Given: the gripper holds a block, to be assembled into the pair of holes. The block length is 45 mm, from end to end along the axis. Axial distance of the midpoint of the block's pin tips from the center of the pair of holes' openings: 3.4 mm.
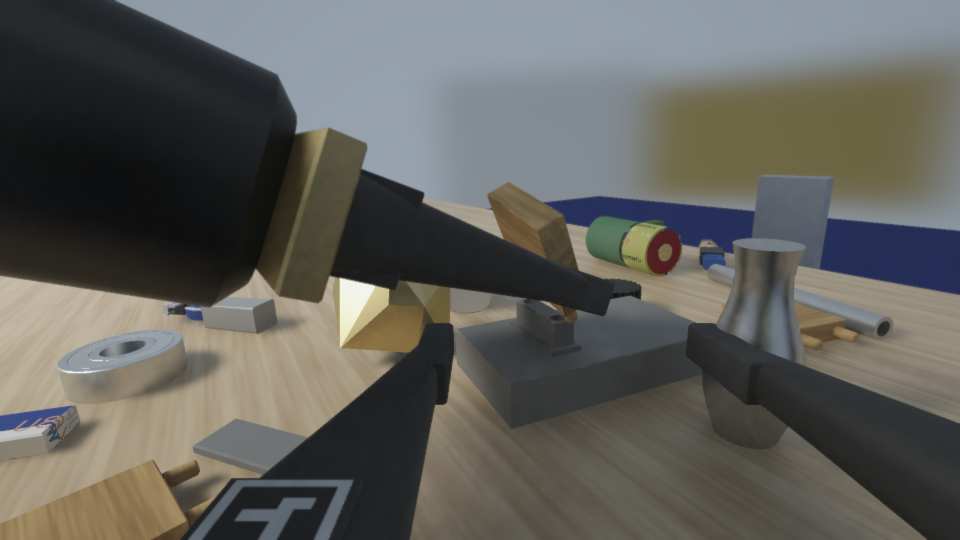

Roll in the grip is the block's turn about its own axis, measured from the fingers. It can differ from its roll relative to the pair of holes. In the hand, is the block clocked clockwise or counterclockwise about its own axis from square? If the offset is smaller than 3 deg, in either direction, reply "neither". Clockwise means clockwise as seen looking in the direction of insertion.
Clockwise
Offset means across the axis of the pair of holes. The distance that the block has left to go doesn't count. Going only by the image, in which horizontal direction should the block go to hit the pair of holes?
Leftward
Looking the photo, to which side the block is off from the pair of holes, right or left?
Right
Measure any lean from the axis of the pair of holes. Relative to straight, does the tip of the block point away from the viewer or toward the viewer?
away
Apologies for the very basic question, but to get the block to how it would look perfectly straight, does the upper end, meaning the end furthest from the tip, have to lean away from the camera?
Yes
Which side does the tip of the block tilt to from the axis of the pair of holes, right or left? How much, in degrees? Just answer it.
14 deg right
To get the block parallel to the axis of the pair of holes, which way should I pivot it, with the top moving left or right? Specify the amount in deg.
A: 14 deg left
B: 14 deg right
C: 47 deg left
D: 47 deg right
B
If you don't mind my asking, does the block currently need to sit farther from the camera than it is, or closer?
farther
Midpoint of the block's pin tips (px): (555, 304)
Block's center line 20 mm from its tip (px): (541, 263)
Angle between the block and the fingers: 40 deg
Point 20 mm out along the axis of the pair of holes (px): (543, 257)
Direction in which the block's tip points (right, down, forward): [0.33, 0.73, 0.59]
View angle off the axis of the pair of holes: 70 deg
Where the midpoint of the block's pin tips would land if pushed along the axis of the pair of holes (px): (555, 312)
